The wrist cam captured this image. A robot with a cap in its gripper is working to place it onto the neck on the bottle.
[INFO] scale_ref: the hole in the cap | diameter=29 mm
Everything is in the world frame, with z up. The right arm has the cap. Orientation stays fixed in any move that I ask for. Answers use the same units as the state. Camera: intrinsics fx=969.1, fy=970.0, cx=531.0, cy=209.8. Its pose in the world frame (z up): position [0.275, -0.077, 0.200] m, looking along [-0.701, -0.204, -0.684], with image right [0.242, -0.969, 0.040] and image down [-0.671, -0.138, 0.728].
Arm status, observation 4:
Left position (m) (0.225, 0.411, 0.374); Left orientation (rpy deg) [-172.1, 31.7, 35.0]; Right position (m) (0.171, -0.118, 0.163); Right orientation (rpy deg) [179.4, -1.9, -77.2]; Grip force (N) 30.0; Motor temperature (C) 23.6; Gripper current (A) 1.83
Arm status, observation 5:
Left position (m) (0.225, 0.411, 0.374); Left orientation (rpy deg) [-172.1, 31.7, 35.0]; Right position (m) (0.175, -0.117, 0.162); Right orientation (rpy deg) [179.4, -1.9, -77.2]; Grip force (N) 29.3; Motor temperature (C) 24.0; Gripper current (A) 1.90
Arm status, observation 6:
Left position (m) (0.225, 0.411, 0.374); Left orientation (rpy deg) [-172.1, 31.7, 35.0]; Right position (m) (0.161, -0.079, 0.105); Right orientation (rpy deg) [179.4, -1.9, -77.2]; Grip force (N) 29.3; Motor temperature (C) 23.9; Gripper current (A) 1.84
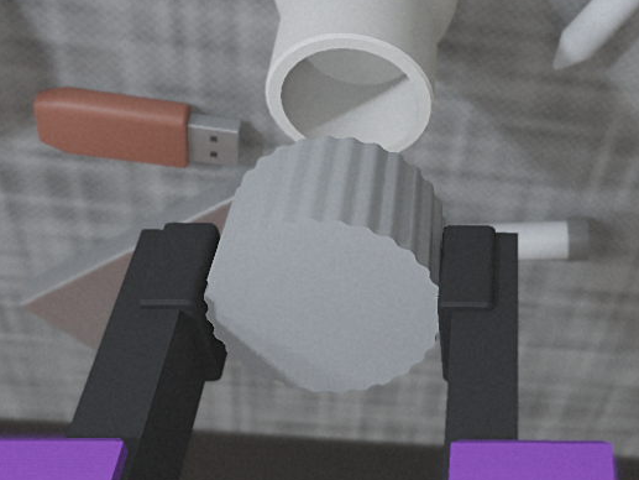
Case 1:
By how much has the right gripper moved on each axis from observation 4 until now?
(-0.010, 0.039, -0.058)
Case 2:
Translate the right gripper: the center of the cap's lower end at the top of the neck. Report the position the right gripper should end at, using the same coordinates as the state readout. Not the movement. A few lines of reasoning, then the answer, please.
Now at (0.161, -0.079, 0.105)
Move by (0.005, 0.001, -0.023)
x: 0.161 + 0.005 = 0.166
y: -0.079 + 0.001 = -0.078
z: 0.105 - 0.023 = 0.082
Final answer: (0.166, -0.078, 0.082)
